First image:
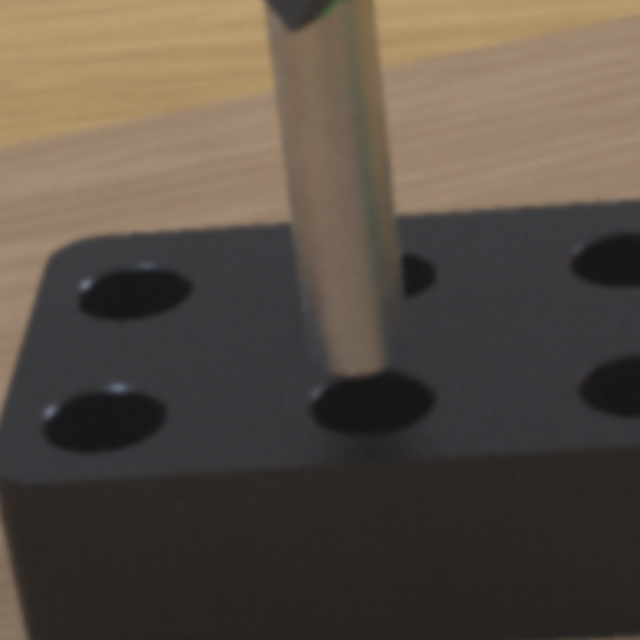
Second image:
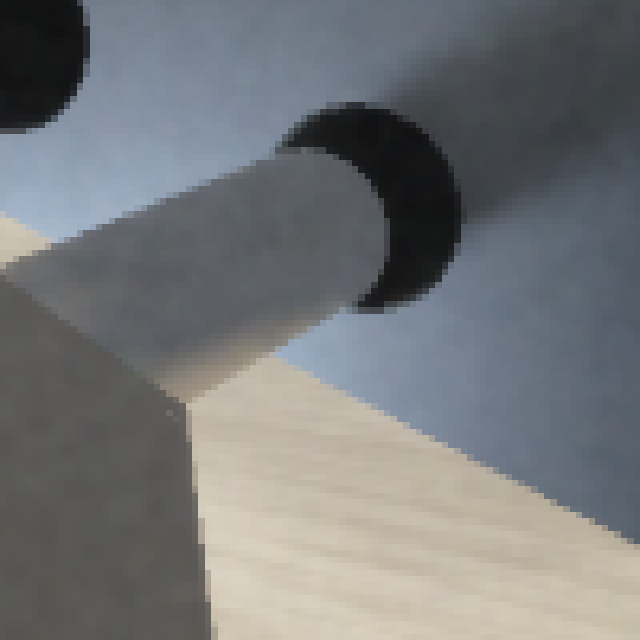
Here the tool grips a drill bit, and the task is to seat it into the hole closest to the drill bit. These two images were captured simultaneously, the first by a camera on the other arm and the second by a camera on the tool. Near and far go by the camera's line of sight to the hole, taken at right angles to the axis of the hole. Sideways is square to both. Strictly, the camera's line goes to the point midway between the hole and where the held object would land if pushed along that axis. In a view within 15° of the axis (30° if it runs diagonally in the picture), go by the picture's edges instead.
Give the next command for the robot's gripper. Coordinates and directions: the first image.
It's lined up and straight, so push it straight in.
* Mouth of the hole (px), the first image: (372, 401)
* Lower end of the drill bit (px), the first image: (360, 357)
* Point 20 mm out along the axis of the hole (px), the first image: (355, 258)
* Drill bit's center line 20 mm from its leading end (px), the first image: (343, 210)
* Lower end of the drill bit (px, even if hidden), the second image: (314, 228)
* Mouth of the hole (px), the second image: (359, 208)
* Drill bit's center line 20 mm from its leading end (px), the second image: (199, 286)
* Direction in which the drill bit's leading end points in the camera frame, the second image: [0.49, -0.13, 0.86]
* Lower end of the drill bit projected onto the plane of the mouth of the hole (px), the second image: (347, 211)
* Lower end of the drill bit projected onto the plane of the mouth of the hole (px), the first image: (365, 404)

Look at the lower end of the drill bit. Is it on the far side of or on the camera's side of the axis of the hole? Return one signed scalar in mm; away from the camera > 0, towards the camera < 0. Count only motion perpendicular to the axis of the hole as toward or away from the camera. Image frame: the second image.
1.0
